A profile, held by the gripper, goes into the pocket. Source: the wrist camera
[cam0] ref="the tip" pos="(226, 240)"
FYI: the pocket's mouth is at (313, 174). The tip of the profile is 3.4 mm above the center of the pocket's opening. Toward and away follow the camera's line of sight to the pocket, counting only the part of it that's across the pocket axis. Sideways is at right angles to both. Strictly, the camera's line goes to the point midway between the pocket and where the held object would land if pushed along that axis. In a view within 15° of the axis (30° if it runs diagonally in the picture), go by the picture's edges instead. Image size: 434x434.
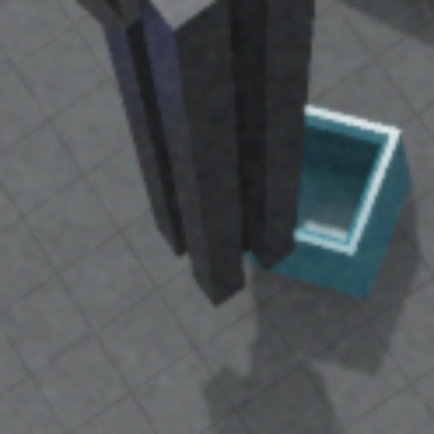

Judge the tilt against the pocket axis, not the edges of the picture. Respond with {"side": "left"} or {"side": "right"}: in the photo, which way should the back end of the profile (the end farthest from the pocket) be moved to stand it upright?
{"side": "left"}
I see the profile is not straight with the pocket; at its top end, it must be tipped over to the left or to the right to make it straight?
It must be tipped to the left.
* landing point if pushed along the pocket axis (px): (229, 247)
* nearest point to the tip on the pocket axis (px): (310, 166)
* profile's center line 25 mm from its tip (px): (222, 200)
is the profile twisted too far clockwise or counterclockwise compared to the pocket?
clockwise
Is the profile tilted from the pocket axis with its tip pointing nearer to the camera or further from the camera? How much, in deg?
13 degrees further
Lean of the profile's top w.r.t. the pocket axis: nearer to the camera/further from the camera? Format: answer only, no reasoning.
nearer
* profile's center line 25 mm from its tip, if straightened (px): (193, 180)
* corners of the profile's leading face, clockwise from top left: (157, 229), (236, 171), (294, 251), (215, 308)
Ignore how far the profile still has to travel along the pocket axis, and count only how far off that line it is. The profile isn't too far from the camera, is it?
No, it isn't.
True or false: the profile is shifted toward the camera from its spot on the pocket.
True
